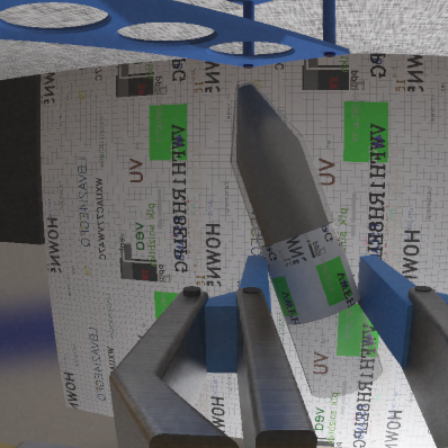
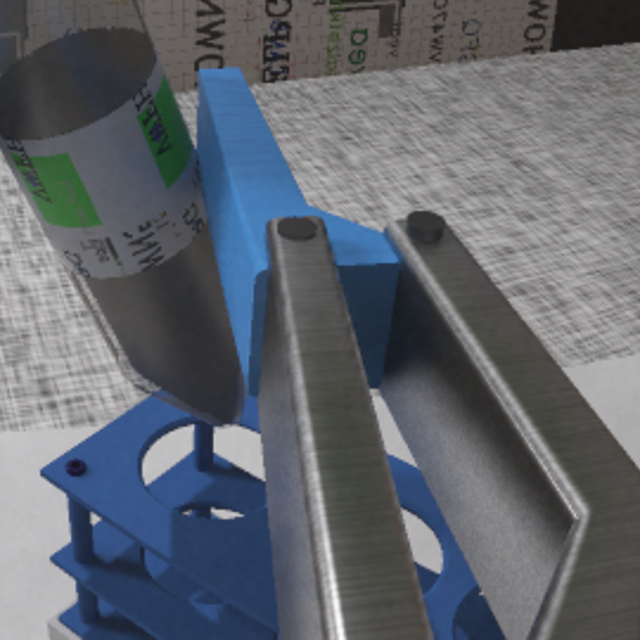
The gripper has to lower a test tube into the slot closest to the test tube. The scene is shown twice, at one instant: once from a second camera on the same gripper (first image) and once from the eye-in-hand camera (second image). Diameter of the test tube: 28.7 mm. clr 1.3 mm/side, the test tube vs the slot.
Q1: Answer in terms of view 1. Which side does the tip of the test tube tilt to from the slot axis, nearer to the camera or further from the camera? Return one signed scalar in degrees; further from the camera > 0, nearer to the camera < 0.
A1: 10

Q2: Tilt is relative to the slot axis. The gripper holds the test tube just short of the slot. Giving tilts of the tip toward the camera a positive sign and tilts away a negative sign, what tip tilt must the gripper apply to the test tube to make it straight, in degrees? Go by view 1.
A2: +10°

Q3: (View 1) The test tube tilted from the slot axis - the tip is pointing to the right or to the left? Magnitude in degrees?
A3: 19° left

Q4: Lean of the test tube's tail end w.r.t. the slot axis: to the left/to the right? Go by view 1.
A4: Right

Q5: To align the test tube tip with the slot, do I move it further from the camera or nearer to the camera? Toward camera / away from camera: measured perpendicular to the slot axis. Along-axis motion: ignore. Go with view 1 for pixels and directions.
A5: Nearer

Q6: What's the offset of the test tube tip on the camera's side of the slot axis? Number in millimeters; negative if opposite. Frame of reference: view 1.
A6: -1.4
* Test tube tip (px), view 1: (244, 85)
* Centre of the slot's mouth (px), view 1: (250, 51)
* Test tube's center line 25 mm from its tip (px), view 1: (266, 147)
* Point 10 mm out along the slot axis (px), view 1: (250, 77)
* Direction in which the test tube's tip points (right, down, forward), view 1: [-0.33, -0.94, 0.02]
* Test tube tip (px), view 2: (226, 414)
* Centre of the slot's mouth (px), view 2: (214, 464)
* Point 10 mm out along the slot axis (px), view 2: (215, 430)
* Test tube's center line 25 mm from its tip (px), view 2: (190, 339)
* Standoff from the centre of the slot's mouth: 13.0 mm
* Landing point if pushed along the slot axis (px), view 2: (224, 459)
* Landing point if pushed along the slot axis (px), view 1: (244, 52)

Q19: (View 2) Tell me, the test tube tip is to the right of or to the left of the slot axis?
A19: Right

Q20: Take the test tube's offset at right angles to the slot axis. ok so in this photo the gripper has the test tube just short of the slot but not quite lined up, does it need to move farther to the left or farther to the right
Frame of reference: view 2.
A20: farther to the left
